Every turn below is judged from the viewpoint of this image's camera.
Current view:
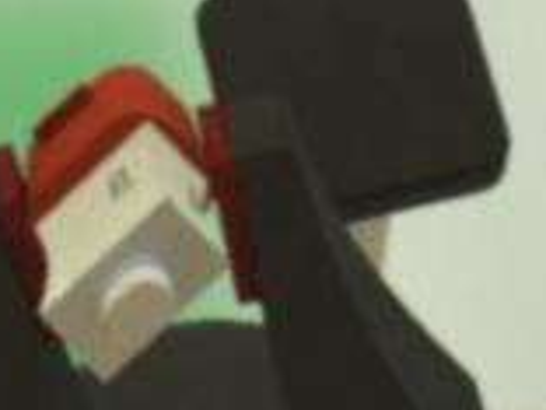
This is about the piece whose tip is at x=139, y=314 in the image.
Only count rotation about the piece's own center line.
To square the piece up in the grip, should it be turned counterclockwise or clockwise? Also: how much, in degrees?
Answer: 31.6° clockwise
